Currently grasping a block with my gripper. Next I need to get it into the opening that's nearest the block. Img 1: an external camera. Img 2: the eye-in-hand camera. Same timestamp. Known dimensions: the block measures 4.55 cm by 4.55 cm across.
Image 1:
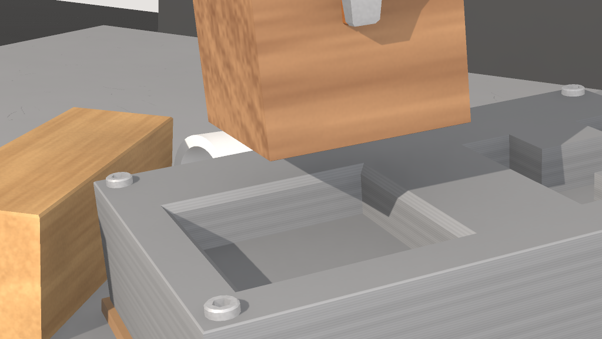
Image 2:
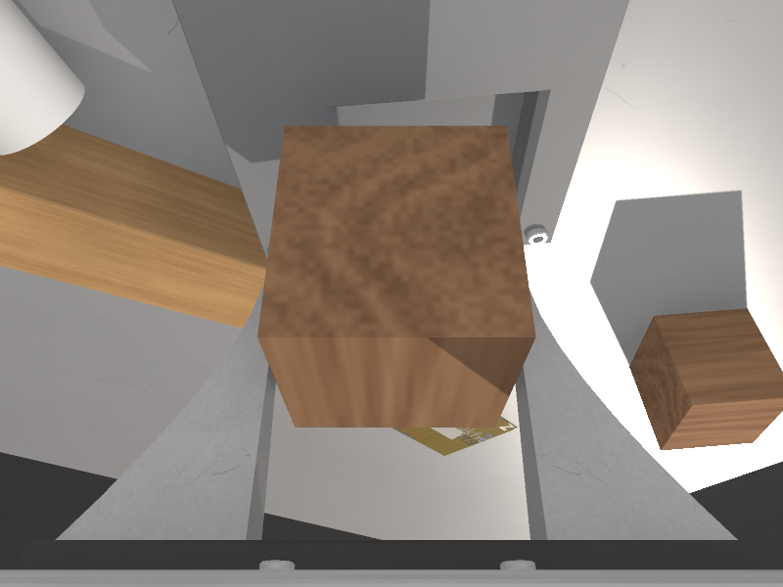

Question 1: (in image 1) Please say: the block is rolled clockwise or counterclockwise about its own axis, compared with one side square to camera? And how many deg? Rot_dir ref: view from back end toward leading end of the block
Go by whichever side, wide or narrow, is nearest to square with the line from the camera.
21 degrees counterclockwise
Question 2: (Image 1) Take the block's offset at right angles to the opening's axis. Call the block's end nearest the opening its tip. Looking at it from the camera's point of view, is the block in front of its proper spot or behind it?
behind
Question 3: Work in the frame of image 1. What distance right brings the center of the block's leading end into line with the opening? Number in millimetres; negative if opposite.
-6.6
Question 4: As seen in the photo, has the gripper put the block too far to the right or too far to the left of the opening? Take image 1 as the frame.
It has put it too far to the right.
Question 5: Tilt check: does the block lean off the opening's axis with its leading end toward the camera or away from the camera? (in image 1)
toward
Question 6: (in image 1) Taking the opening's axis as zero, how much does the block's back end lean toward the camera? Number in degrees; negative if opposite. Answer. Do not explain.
-4
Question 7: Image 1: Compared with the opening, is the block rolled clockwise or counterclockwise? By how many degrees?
2 degrees clockwise
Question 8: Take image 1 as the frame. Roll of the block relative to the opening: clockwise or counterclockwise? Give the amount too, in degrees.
2 degrees clockwise
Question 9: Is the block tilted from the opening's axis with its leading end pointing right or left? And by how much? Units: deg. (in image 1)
2 degrees right
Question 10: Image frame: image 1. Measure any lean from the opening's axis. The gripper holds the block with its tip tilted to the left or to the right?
The tip is tilted to the right.
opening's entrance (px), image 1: (308, 218)
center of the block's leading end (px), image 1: (332, 122)
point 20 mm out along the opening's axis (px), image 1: (302, 130)
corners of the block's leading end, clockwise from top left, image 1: (208, 121), (380, 90), (470, 122), (270, 161)
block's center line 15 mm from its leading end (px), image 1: (325, 56)
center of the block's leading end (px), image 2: (395, 197)
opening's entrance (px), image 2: (435, 175)
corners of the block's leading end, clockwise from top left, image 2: (284, 125), (506, 125), (479, 252), (309, 252)
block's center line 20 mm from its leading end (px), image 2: (395, 268)
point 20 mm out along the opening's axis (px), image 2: (444, 235)
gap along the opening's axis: 16.7 mm
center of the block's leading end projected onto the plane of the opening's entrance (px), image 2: (389, 146)
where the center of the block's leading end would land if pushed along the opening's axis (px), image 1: (336, 191)
